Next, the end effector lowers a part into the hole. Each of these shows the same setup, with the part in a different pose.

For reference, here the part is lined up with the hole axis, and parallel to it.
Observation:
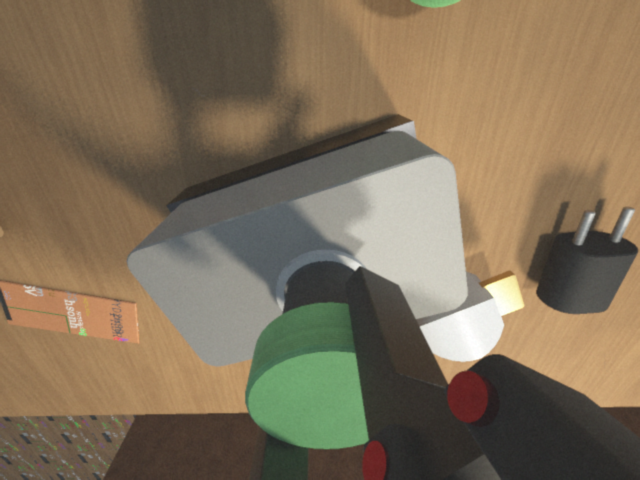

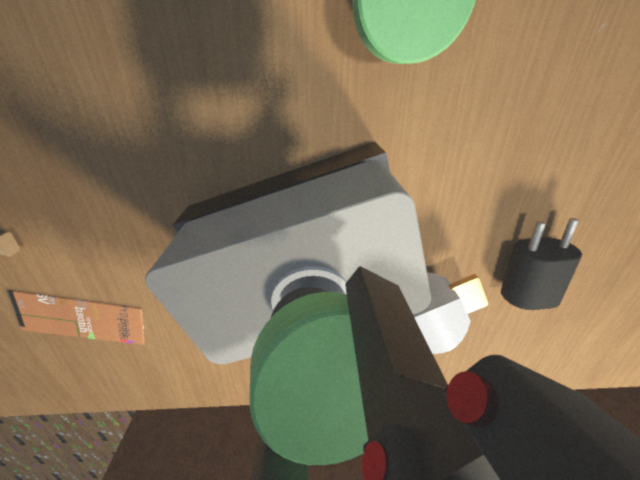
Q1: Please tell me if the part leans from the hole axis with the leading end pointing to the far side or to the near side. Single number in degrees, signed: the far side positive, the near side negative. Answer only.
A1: 22
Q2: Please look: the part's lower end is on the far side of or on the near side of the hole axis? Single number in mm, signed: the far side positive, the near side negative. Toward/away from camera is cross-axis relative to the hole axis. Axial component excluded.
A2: -5.6
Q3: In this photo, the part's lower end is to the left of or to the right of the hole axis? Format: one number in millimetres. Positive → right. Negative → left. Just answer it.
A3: -2.2
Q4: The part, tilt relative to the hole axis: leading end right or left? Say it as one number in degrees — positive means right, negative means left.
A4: -10
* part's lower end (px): [307, 322]
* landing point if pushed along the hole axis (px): [306, 292]
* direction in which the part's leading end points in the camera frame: [-0.22, -0.14, 0.97]

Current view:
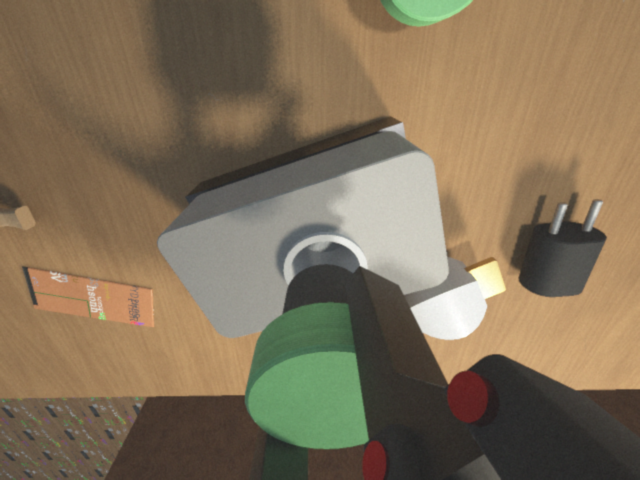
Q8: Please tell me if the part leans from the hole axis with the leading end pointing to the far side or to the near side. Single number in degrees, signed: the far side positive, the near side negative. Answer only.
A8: 0
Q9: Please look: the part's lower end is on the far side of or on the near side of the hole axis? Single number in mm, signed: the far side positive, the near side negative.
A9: -2.9
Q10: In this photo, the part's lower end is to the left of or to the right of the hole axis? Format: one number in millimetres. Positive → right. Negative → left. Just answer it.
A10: -0.7
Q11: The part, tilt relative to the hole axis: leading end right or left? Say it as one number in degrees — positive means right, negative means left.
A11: 0
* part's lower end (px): [324, 296]
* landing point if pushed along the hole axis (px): [323, 265]
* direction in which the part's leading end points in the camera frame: [-0.02, -0.49, 0.87]

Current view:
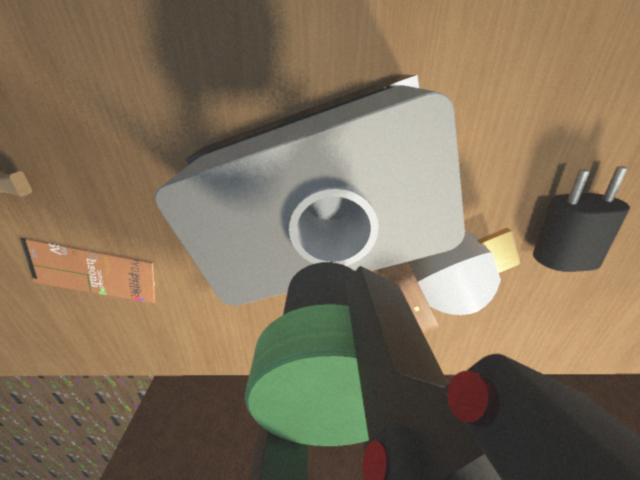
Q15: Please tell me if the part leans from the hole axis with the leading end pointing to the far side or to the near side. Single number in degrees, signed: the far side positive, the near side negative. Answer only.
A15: -1
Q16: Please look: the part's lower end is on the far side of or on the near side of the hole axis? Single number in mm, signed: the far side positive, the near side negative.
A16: 12.5
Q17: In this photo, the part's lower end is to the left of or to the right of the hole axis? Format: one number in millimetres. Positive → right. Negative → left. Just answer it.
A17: -3.8
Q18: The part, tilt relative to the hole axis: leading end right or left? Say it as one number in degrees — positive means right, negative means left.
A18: 0
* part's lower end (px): [326, 293]
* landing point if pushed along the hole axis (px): [325, 259]
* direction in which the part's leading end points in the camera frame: [0.00, -0.53, 0.85]

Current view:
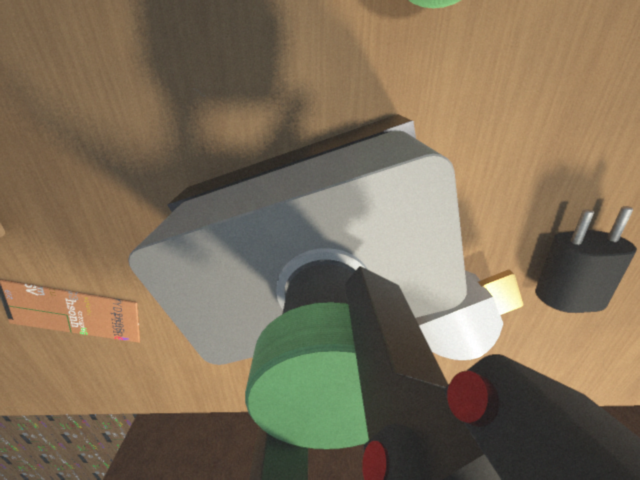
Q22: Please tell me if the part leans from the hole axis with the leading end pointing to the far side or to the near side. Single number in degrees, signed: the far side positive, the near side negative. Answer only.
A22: 0
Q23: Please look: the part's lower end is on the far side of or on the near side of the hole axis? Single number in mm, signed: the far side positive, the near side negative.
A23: -0.1
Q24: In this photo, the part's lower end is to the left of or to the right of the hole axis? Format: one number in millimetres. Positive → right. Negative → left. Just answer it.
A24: -0.1
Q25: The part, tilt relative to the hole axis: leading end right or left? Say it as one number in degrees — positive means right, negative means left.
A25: 0
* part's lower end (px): [324, 296]
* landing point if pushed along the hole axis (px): [324, 293]
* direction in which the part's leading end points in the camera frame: [-0.02, -0.49, 0.87]

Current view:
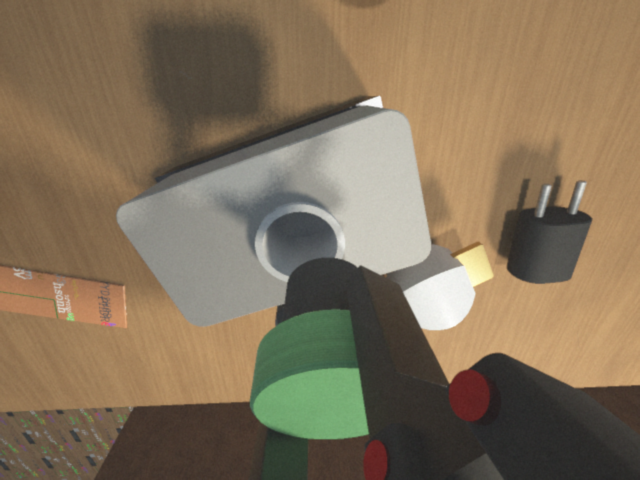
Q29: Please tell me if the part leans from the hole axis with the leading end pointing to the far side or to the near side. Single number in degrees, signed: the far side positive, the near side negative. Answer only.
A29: -11
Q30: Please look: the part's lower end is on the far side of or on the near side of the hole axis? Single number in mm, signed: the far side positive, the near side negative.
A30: 6.7
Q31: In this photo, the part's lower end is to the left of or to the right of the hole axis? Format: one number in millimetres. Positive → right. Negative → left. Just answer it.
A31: 8.6
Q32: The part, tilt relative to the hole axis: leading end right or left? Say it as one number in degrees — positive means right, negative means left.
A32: 1
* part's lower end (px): [326, 286]
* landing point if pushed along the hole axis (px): [323, 261]
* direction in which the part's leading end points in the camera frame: [-0.03, -0.61, 0.79]

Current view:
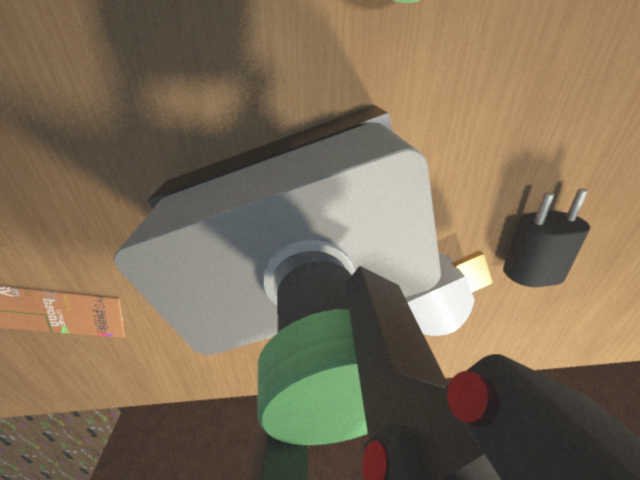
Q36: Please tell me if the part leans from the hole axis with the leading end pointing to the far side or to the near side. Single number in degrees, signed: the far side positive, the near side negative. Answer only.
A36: -4
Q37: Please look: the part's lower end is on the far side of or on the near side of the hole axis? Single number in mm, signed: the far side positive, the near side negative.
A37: -2.7
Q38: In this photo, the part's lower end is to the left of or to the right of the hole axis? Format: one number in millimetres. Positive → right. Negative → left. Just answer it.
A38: 1.7
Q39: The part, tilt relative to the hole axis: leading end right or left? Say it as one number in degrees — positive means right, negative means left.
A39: -4
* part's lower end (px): [316, 291]
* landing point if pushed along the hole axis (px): [314, 276]
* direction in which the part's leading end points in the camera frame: [-0.17, -0.58, 0.80]
